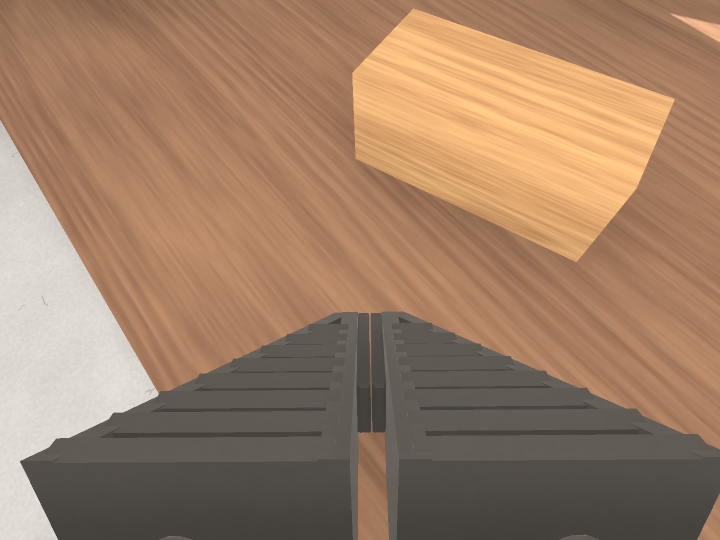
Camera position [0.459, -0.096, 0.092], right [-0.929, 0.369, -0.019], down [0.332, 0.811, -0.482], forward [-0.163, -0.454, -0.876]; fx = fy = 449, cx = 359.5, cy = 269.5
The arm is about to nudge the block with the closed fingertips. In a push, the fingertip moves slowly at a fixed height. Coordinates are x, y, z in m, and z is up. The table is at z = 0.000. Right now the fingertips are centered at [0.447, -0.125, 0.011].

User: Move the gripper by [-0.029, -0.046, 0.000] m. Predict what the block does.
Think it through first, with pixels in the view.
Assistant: The push goes from [369, 333] to [408, 129].
In the view, it goes mostly up.
The center of mass is at [493, 133]. Projected to the push's height, it's at [490, 141].
The push's line passes left of the center of mass.
Pushing up, left of the center of mass, turns it clockwise.
Answer: It slides, and turns clockwise by about 20° (seen from above).

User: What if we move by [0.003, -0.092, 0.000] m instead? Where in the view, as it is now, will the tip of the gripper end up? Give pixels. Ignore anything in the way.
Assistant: [235, 54]

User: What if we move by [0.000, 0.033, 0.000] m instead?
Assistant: [447, 513]

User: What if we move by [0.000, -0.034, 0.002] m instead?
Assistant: [312, 199]
